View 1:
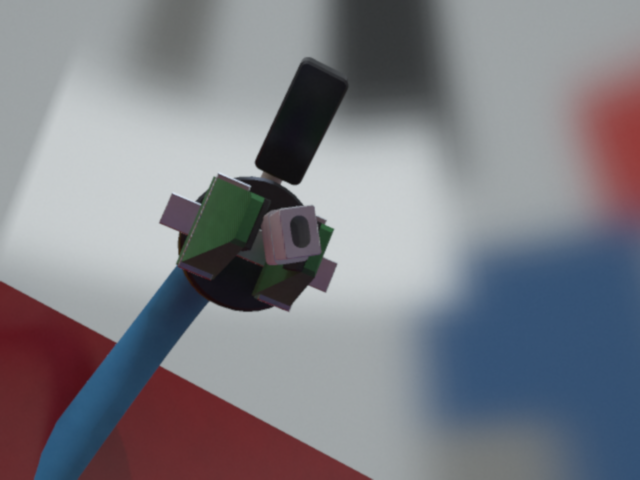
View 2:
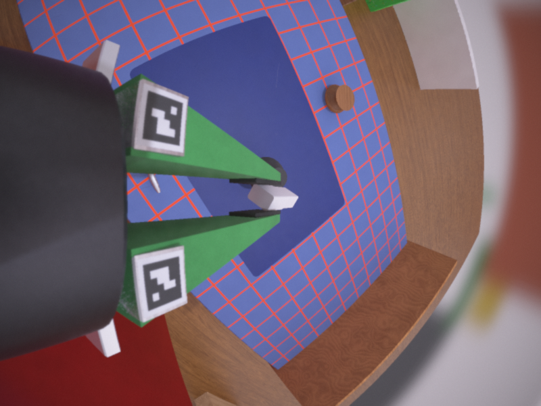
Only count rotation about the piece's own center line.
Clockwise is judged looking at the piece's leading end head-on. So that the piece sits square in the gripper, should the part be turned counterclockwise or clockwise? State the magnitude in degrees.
31 degrees clockwise
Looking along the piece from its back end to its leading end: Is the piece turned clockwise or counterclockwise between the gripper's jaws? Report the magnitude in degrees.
31 degrees clockwise
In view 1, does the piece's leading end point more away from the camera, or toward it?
Toward
